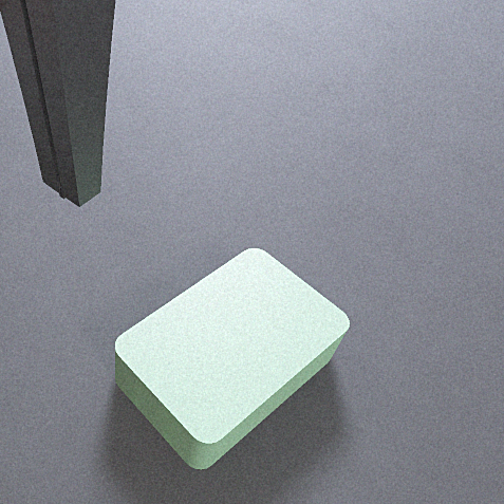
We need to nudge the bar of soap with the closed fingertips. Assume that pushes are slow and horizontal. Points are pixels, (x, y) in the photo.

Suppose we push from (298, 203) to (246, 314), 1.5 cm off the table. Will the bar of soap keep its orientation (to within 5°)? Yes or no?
Yes

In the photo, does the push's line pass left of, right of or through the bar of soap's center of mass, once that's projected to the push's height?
Through it

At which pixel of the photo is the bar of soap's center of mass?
(229, 349)

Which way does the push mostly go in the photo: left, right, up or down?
down
